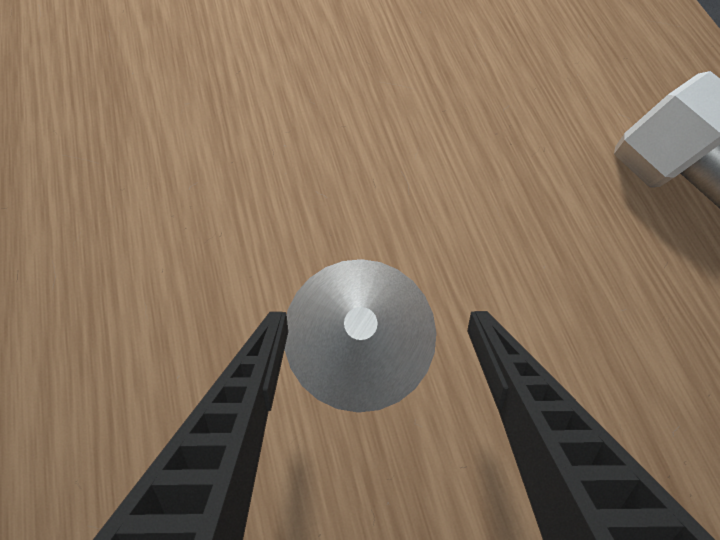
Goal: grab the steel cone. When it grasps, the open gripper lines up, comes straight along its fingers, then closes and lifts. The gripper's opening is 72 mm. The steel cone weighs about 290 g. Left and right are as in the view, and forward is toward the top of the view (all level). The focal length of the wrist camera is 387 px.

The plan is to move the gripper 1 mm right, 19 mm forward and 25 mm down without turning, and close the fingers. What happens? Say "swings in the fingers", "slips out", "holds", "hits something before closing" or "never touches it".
slips out

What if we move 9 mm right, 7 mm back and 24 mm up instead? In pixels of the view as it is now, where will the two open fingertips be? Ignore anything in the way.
(300, 328) and (516, 327)

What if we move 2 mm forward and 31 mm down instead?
(298, 331) and (450, 330)

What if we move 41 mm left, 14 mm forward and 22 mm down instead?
(206, 301) and (363, 301)
